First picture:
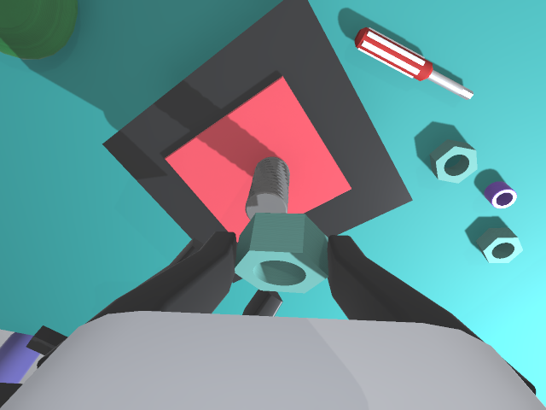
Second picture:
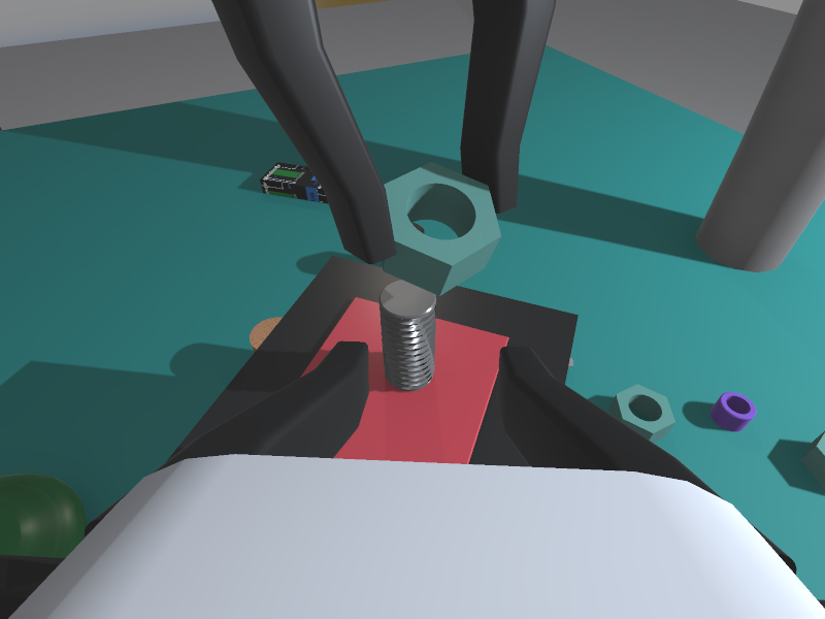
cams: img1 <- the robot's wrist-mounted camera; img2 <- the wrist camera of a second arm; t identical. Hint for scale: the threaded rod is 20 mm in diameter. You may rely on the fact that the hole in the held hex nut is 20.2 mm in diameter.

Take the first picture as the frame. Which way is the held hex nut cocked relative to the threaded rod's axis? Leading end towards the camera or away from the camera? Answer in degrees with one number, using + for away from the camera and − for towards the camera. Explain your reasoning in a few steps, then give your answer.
If it were straight, the held hex nut would be seen about 37° from end-on
It's seen about 57° from end-on
Its tail end leans 57 - 37 = 20° away from the camera, so its leading end points towards the camera
=> -20
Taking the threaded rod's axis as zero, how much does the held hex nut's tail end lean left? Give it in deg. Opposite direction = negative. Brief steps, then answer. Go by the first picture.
Leading end at (283,236)
10 mm back along its center line: (281,257)
If it were straight, that would be at (282,252)
The difference has a component of 0.2 px left
At about 2.57 px/mm, that's 0.2 / 2.57 = 0.1 mm
Its tail end leans asin(0.1 / 10) = 1° that way, so its leading end points right
=> +1
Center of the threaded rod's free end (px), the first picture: (266,210)
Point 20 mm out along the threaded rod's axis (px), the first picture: (261,236)
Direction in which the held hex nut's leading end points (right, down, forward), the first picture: [0.12, -0.78, 0.61]
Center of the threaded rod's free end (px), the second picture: (407,296)
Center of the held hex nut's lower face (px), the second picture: (430,245)
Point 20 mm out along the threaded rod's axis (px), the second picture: (406,249)
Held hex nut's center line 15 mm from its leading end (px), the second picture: (439,215)
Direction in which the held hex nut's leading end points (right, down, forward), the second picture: [-0.15, 0.46, 0.88]
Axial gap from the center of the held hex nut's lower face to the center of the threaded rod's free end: 18.1 mm
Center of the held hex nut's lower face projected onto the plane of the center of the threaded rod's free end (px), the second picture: (429,287)
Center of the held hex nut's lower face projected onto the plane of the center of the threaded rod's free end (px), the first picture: (285,212)
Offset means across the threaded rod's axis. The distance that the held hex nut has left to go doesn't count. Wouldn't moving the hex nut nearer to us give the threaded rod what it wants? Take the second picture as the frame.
Yes
